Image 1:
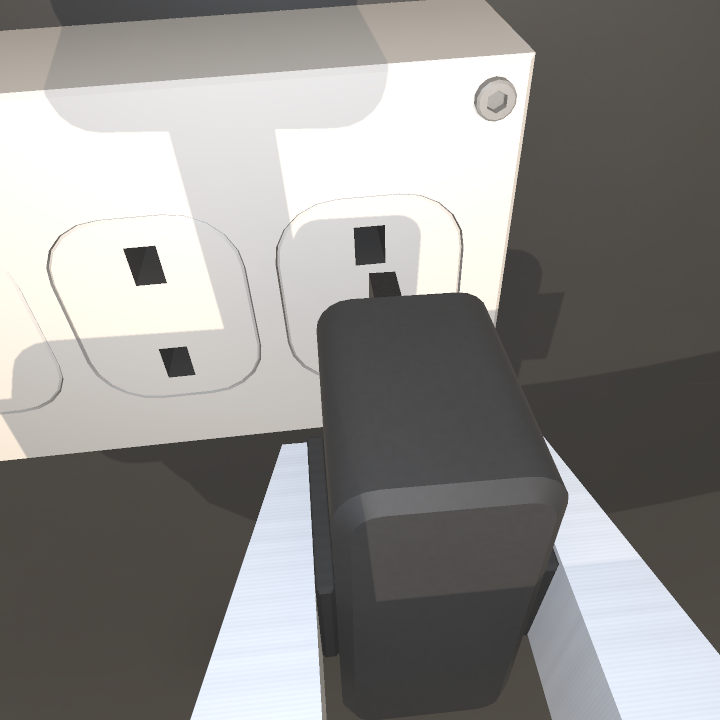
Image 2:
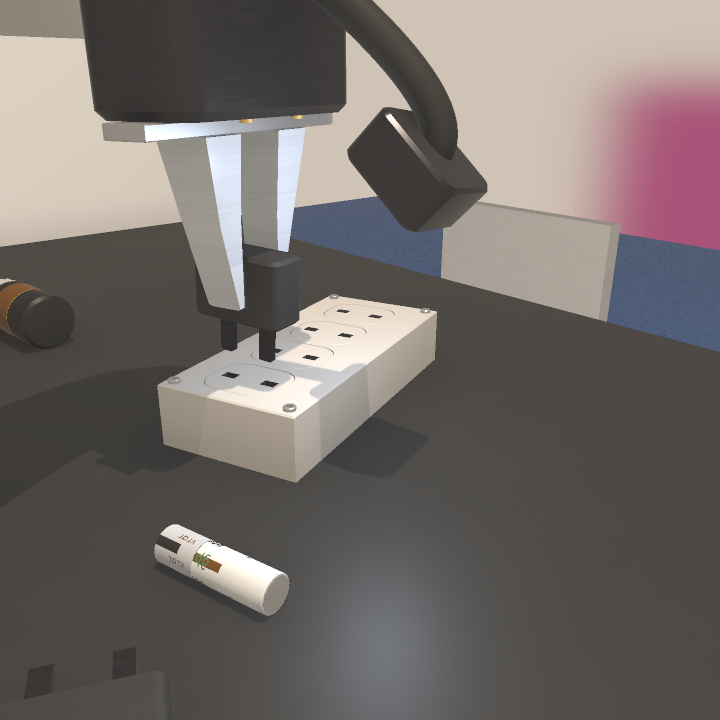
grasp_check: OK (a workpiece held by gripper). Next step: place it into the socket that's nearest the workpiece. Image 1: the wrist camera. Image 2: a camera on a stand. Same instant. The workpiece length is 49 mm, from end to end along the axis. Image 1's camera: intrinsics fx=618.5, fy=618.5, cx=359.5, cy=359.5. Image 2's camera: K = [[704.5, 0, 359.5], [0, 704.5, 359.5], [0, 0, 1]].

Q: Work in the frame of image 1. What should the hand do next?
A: Swing the workpiece's tail end 3° away from the viewer, pivoting on its leading end. Twist it 2° anticlockwise, as seen from its tail end. Then guide it straight in.
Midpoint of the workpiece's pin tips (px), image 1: (380, 343)
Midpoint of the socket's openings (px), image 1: (371, 297)
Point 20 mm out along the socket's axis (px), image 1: (386, 374)
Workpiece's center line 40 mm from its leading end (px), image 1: (422, 555)
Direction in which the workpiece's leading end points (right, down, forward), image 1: [-0.10, -0.64, 0.76]
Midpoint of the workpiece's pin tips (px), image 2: (248, 354)
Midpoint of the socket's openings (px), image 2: (249, 379)
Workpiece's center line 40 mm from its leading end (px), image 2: (247, 271)
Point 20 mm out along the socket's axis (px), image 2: (247, 339)
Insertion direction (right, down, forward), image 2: [0.00, 0.93, 0.37]
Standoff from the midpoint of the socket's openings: 12.5 mm
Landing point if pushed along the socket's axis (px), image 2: (249, 379)
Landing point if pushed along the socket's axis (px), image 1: (371, 297)
